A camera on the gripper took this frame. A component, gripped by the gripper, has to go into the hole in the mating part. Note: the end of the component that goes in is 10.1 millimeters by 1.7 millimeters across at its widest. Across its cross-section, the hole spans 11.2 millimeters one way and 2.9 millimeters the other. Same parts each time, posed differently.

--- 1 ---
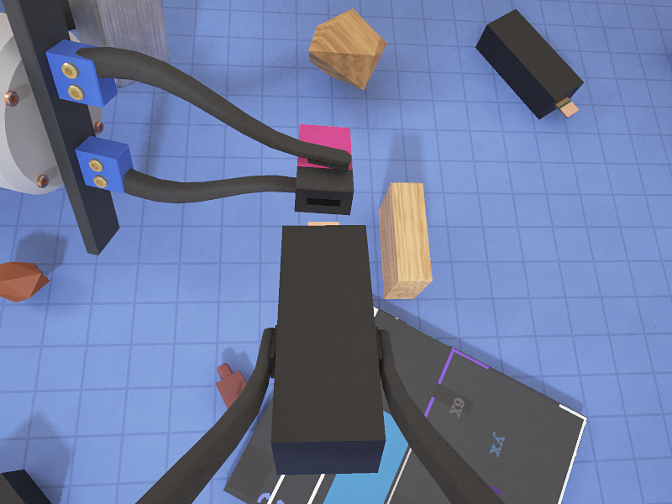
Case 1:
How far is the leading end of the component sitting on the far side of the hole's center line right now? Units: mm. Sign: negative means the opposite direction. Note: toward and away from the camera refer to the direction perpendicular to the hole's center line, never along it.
0.4
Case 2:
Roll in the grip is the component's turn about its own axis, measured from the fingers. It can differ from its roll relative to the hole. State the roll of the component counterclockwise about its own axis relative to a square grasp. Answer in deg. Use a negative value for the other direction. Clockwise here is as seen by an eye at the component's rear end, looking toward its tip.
0
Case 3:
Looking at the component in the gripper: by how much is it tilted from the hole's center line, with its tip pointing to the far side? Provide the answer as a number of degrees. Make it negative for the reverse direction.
-3
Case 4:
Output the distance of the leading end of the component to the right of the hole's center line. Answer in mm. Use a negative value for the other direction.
0.0
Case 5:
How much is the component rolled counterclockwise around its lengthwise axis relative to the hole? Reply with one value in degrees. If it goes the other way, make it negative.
5

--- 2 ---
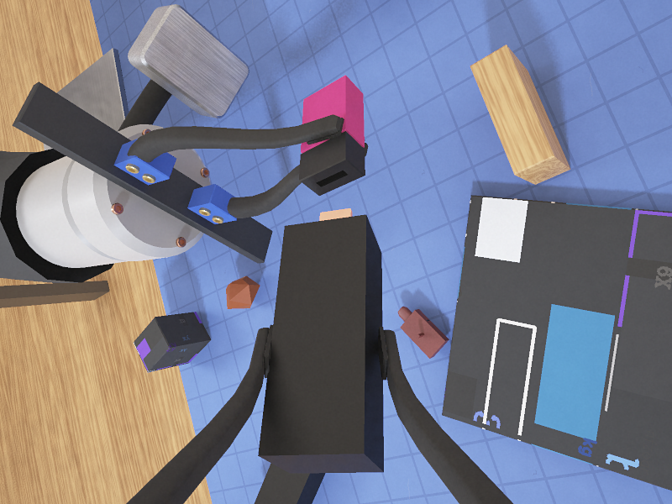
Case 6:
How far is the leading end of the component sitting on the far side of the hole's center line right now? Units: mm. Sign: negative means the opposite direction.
-0.9
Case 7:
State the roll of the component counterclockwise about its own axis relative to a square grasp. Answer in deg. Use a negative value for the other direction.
17
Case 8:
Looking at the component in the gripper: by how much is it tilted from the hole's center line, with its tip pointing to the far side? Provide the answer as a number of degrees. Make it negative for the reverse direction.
2
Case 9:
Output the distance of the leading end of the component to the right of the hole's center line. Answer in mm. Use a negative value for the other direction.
1.5
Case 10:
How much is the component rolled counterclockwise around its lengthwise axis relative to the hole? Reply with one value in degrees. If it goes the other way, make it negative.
-21

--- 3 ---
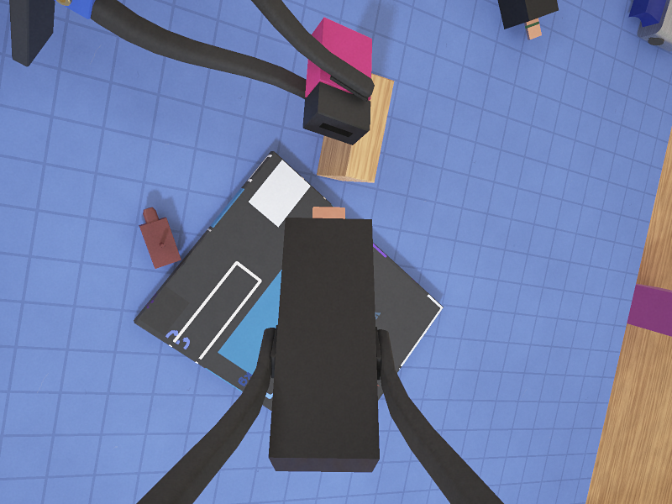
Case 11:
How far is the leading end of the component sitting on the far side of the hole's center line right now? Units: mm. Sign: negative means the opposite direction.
1.8
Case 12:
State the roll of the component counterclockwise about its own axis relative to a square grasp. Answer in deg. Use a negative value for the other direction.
0
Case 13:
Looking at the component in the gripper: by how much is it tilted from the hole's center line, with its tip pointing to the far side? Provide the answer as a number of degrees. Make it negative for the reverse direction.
10
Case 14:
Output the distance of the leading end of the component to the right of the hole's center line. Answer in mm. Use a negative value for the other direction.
-1.0
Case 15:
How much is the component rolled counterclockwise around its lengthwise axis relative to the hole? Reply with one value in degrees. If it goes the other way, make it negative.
28

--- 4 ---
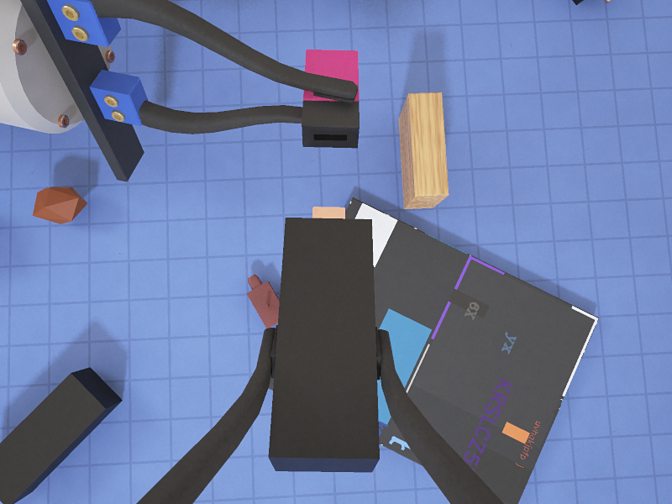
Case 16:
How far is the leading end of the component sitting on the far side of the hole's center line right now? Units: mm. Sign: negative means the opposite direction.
0.0
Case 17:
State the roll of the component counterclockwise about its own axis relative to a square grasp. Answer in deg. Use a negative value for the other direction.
0
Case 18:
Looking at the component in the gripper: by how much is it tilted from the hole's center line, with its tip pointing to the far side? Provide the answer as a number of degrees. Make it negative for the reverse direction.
0
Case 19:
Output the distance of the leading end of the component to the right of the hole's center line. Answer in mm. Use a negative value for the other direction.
0.0
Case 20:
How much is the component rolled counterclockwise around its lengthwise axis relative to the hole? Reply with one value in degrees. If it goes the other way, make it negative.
0

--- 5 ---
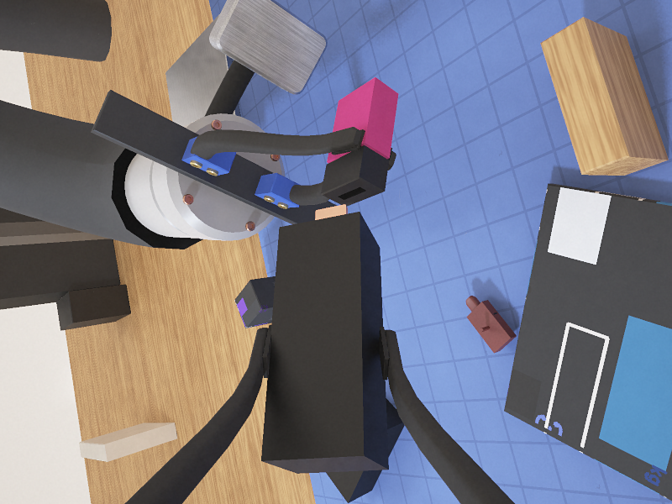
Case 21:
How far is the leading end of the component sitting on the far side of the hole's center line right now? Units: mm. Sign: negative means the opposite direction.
-2.3
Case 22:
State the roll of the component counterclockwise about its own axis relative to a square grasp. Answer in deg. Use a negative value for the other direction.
21
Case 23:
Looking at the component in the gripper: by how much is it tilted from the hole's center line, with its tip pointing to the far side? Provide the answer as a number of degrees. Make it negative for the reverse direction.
10
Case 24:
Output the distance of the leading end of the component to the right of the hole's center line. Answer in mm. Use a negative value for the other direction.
-5.5
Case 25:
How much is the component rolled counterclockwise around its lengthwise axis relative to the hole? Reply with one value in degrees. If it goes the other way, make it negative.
-30

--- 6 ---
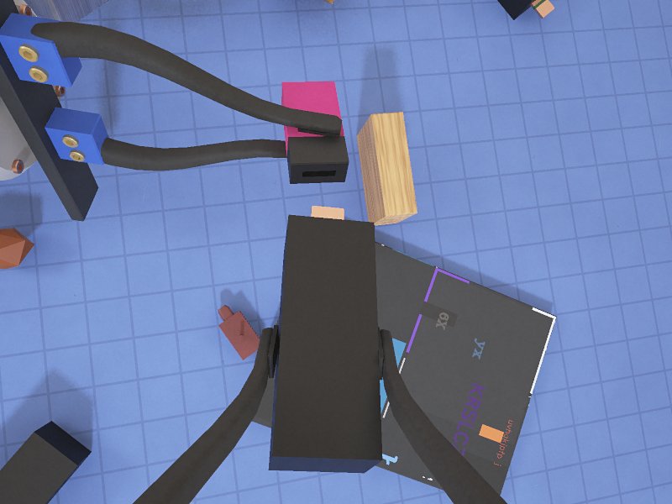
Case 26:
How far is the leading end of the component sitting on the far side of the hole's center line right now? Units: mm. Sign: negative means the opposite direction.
-4.7
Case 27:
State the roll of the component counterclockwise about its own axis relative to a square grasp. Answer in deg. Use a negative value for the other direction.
-7
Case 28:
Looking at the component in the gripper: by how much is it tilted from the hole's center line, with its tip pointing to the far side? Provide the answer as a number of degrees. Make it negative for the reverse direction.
1
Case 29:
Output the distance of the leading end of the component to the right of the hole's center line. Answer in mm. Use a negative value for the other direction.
1.1
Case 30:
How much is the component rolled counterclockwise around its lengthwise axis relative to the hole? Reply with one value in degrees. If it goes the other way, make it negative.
-2

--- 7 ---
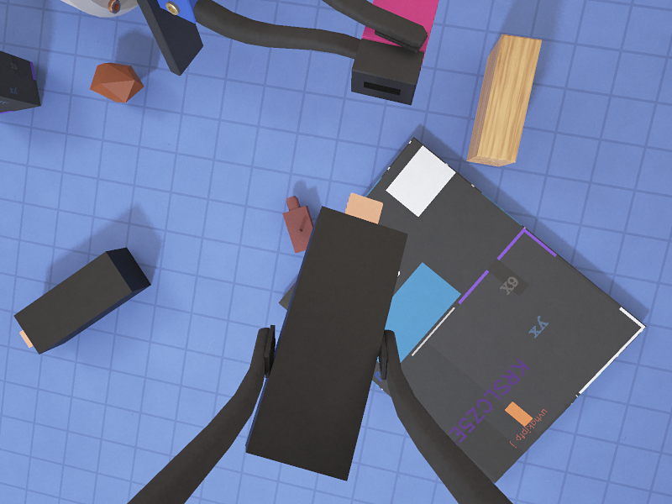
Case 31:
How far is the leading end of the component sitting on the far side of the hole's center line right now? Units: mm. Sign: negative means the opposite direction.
8.4
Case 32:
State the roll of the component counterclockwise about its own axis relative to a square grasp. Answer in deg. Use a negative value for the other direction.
-9
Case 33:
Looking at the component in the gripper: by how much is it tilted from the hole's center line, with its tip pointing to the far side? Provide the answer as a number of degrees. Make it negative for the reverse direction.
0
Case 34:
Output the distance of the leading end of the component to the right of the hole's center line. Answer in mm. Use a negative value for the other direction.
4.6
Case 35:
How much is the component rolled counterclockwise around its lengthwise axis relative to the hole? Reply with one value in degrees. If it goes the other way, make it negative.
-10

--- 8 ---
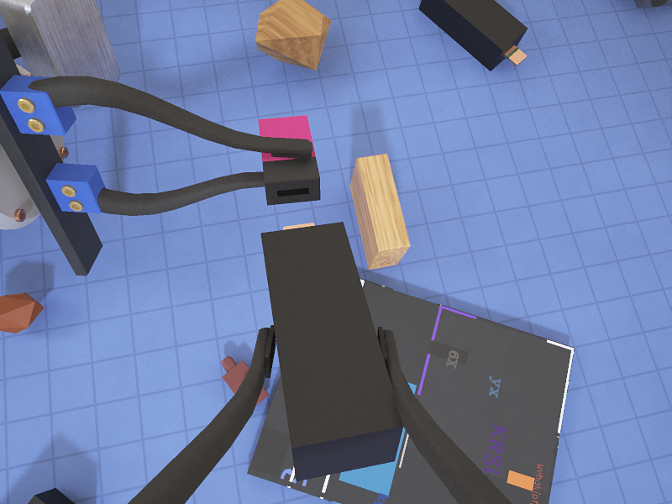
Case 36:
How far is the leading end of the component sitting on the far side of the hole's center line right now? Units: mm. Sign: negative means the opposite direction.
-2.8
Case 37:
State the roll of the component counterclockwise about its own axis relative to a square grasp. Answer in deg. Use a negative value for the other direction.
1
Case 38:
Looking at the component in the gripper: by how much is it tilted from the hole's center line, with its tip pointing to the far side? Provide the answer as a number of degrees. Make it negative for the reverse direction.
0
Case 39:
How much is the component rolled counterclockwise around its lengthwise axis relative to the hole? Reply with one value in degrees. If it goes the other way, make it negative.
0
